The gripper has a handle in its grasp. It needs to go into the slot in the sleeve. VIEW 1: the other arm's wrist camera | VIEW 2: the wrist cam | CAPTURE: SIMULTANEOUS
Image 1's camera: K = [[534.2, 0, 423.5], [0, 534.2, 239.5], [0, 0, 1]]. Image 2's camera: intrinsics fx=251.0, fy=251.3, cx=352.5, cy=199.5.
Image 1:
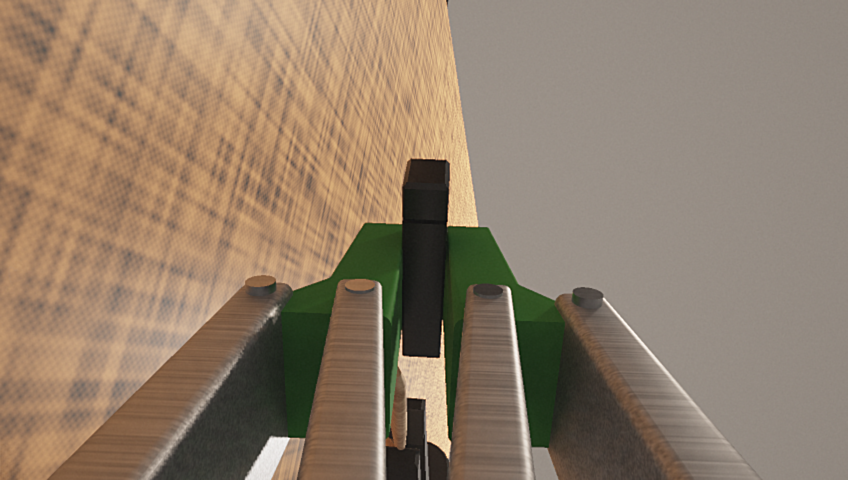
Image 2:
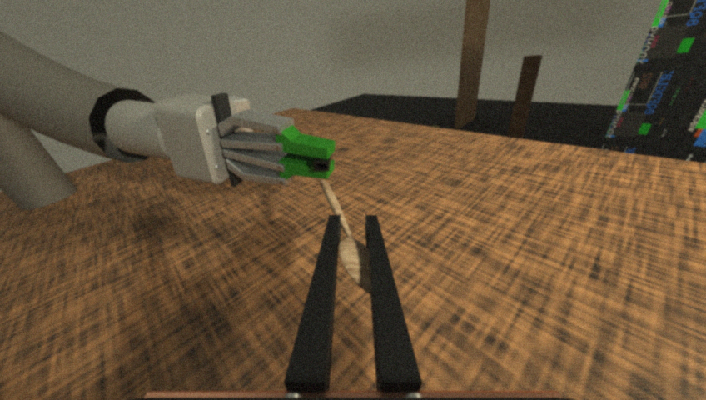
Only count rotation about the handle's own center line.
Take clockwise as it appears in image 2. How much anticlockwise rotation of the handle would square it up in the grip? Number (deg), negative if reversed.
32
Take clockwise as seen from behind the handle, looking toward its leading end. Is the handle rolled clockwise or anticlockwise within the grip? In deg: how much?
32° clockwise
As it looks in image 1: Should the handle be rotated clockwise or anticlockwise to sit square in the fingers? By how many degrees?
32° clockwise
